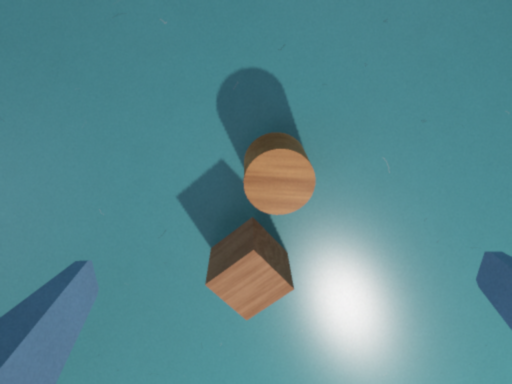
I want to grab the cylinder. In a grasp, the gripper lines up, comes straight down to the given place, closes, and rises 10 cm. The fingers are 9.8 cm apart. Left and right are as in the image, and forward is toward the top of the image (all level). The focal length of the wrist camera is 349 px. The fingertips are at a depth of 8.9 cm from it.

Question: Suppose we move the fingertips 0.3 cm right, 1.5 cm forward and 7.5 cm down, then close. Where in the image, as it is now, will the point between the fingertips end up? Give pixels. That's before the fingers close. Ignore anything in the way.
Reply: [278, 131]

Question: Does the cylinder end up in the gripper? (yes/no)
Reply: no

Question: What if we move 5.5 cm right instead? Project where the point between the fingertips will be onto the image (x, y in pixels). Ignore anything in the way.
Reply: [500, 266]
